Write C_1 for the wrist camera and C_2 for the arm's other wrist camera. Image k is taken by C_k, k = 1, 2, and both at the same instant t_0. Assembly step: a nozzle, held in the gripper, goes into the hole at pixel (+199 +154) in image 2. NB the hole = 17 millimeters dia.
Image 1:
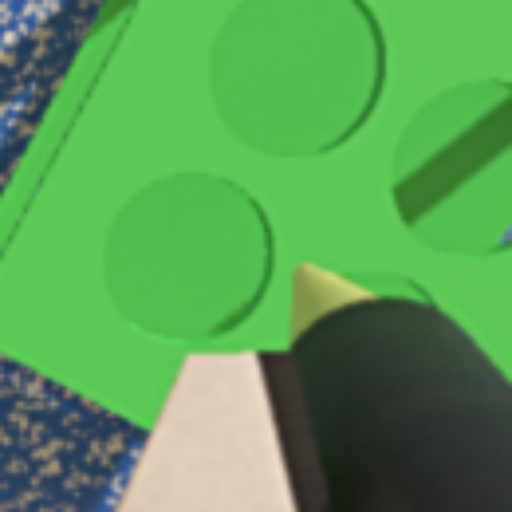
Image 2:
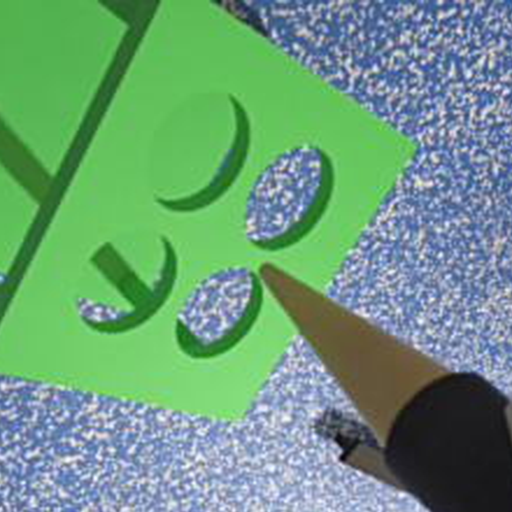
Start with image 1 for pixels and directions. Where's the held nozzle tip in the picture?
(305, 277)

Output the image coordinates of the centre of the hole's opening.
(188, 259)

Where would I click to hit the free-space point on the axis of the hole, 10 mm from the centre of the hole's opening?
(206, 269)

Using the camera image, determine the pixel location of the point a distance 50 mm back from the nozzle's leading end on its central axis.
(409, 454)

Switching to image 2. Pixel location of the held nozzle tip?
(265, 270)

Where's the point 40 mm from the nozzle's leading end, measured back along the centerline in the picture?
(447, 436)

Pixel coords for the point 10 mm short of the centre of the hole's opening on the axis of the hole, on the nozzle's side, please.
(239, 188)

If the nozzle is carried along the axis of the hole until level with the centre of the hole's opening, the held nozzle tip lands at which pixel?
(193, 204)

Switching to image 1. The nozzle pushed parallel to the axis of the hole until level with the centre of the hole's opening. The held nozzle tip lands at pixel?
(263, 257)

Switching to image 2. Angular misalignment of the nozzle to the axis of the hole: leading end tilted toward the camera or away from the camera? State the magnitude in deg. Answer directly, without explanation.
away, 8°

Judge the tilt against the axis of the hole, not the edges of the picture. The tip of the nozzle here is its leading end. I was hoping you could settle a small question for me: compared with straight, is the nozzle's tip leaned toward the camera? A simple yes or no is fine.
No

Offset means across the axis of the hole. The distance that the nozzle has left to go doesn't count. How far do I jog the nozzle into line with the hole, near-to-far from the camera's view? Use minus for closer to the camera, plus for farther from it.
-4.8 mm

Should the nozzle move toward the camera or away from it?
toward

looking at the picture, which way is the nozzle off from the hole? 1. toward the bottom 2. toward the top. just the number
1

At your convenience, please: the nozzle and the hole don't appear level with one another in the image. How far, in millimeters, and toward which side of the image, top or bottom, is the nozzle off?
Toward the bottom, 5.7 mm

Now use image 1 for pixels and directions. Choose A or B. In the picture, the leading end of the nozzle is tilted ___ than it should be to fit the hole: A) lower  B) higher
B

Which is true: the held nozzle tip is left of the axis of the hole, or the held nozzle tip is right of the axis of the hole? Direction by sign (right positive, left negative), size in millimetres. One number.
+7.4

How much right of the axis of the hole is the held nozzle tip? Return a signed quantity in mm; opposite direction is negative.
+7.4
